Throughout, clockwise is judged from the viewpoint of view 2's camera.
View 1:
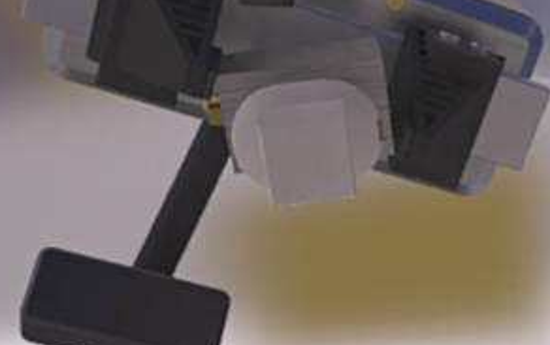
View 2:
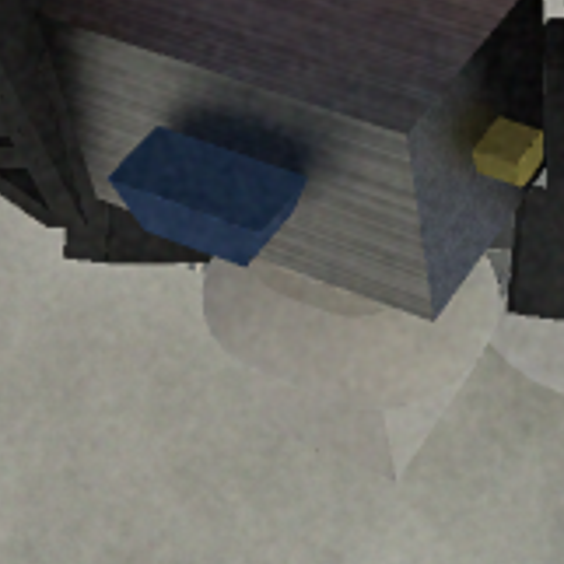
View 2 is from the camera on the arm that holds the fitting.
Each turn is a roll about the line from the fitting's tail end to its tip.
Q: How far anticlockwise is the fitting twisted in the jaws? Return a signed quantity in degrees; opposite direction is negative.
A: -25
